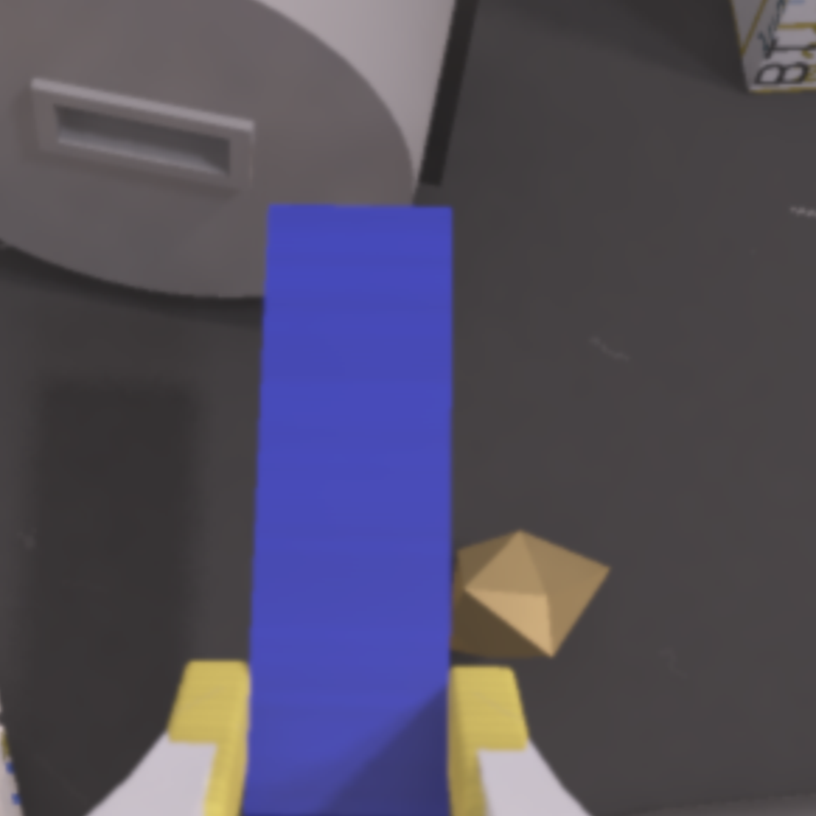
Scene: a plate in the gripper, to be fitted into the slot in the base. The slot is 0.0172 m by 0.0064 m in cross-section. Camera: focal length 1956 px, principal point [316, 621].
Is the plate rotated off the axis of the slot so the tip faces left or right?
left
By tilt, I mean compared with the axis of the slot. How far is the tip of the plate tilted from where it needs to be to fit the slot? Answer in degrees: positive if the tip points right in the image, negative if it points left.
-10°
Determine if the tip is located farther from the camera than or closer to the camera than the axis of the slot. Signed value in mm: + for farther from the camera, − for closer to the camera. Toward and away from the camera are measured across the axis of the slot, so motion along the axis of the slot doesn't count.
-14.0
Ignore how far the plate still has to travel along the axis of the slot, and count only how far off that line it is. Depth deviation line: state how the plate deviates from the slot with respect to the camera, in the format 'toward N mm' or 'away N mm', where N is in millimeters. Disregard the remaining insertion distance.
toward 14.0 mm
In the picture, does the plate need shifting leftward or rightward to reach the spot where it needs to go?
It needs shifting leftward.
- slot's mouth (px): [142, 140]
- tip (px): [360, 220]
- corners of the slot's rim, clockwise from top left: [53, 104], [230, 139], [229, 176], [58, 142]
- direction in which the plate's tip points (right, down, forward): [0.03, -0.95, 0.32]
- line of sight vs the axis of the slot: 58°
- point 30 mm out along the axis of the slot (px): [69, 414]
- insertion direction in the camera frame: [0.19, -0.92, 0.34]
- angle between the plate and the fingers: 55°
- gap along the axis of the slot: 11.0 mm
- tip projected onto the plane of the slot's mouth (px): [382, 117]
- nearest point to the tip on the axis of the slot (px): [116, 237]
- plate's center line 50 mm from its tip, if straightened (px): [244, 748]
